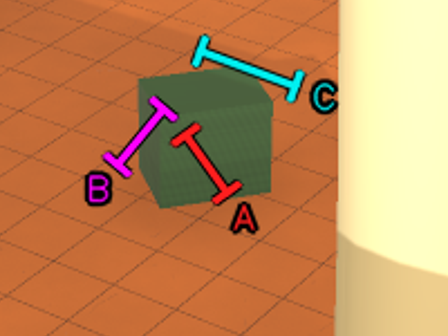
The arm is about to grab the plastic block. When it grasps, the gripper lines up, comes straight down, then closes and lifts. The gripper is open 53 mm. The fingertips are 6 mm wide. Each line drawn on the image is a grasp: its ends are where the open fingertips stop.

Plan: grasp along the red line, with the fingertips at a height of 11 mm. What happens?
It's held firmly, and lifts cleanly.
